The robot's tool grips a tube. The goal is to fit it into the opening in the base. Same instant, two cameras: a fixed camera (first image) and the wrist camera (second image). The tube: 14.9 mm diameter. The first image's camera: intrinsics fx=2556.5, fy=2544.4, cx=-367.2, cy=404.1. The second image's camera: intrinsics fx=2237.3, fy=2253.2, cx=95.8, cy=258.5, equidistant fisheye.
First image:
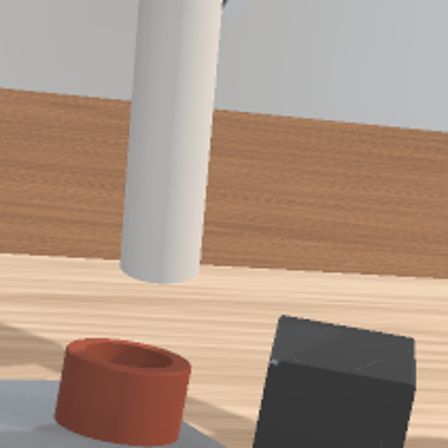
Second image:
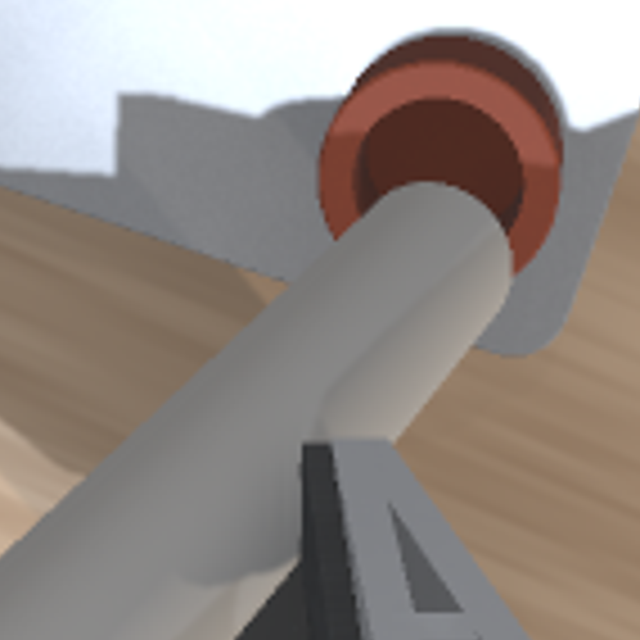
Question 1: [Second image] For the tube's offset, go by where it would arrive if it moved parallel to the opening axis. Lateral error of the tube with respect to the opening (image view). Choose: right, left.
Right
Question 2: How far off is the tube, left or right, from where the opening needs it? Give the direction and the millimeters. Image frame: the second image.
1.2 mm right
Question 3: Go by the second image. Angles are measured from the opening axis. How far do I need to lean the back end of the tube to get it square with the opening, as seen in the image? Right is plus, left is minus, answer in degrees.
13°
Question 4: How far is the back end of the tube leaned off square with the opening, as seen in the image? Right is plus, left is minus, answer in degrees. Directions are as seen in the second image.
-13°
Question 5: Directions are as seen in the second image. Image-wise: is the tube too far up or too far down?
Too far down
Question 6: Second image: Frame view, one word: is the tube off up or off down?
down
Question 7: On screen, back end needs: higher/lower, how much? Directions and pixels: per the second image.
Higher, 5°
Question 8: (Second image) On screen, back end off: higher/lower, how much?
Lower, 5°
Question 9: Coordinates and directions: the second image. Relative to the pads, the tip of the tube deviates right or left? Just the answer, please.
right
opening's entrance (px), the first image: (128,355)
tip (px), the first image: (159,267)
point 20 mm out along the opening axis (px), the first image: (146,256)
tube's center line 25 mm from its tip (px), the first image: (169,146)
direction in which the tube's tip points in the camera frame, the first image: [0.03, 0.88, 0.47]
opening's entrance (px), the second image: (437,183)
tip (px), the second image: (434,260)
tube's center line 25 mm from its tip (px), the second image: (341,361)
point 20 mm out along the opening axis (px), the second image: (421,235)
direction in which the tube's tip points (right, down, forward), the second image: [0.43, -0.33, 0.84]
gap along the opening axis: 18.4 mm
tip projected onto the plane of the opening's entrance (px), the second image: (448,210)
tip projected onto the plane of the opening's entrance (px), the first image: (143,358)
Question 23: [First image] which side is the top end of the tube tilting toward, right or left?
left
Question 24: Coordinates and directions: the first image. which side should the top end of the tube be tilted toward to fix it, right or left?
right
